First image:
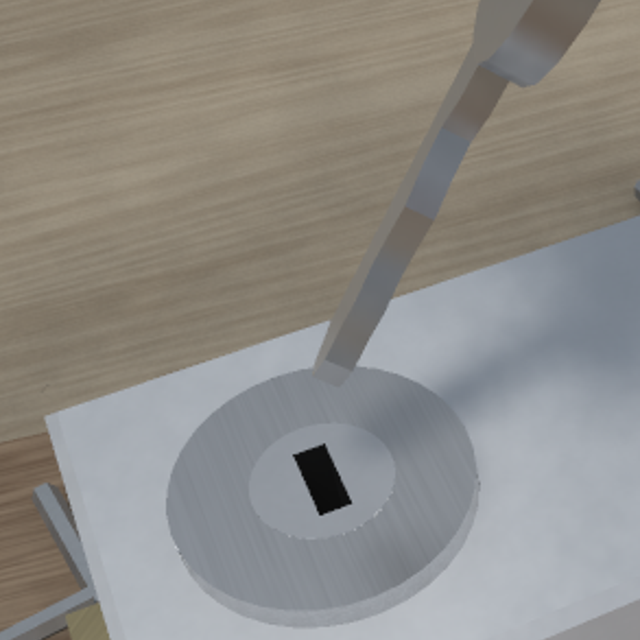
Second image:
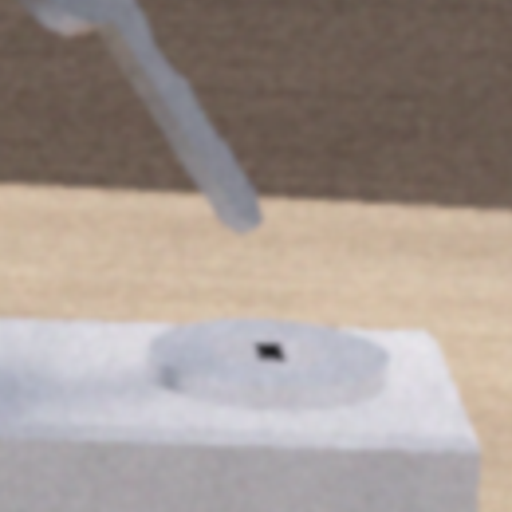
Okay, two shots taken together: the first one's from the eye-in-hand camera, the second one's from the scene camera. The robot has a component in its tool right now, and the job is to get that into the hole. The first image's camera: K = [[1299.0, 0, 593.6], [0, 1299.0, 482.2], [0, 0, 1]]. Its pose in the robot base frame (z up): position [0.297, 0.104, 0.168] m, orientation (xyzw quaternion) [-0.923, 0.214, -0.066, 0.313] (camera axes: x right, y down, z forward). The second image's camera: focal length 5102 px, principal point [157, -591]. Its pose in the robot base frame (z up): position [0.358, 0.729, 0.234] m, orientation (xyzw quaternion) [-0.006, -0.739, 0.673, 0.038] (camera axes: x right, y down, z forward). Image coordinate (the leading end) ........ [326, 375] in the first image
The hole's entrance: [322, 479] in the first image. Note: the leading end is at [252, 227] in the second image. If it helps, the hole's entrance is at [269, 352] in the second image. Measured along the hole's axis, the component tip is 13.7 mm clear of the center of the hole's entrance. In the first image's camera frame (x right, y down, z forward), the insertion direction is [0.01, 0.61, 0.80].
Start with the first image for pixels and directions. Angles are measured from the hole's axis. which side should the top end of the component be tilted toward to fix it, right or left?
left
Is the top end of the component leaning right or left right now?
Right
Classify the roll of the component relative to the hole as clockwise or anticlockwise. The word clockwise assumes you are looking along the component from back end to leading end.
Clockwise
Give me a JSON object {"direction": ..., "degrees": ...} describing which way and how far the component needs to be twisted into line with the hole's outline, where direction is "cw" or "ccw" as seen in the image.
{"direction": "ccw", "degrees": 26}
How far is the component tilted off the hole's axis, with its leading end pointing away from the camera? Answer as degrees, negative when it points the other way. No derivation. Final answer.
-6
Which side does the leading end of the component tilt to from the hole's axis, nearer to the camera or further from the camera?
Nearer
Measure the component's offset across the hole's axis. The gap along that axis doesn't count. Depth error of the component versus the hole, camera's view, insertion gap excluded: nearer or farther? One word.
nearer
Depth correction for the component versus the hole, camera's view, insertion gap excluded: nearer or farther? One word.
farther
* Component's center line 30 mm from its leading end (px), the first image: [501, 42]
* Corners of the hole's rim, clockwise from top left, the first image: [292, 455], [324, 443], [352, 504], [319, 516]
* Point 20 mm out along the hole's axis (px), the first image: [275, 318]
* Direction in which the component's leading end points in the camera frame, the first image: [-0.50, 0.71, 0.50]
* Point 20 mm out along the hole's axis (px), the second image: [278, 175]
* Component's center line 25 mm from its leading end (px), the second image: [134, 41]
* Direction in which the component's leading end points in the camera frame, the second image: [0.53, 0.84, 0.13]
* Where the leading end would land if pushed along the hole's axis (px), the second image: [246, 348]
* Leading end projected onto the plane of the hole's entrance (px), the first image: [354, 480]
